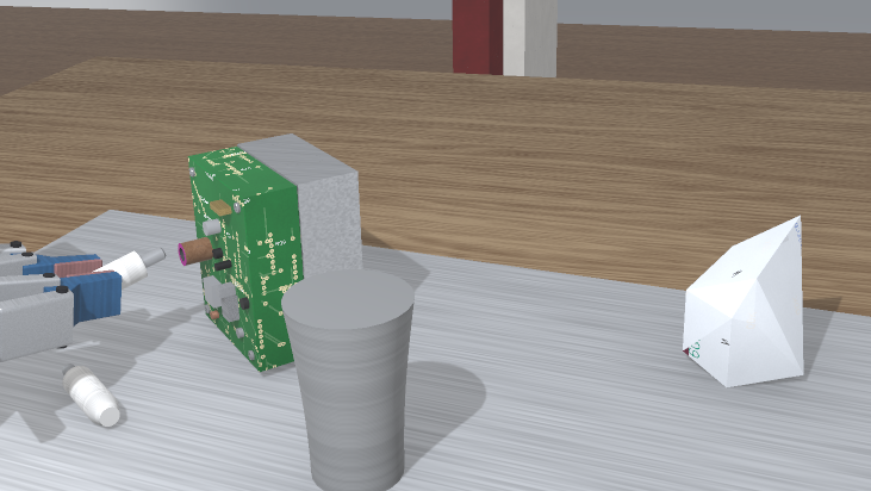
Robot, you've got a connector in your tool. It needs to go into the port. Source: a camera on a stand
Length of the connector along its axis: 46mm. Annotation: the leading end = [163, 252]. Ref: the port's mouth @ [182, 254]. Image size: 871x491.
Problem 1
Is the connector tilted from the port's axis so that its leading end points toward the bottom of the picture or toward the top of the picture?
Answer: up
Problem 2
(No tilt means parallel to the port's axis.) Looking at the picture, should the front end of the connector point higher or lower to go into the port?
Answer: lower
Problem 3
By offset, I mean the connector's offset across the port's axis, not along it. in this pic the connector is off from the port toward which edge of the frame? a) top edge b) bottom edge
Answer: a
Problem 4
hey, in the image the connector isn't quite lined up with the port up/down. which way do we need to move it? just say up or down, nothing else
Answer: down
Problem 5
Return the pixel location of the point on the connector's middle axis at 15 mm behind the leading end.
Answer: [131, 268]
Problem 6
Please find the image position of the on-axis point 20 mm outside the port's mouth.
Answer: [135, 266]
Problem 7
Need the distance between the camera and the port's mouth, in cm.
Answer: 45.5 cm
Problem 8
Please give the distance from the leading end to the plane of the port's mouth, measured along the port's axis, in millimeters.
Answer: 7.3 mm
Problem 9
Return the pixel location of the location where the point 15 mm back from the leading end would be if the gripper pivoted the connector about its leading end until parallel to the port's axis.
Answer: [128, 260]
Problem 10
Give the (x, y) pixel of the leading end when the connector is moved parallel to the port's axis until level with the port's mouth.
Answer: [180, 248]
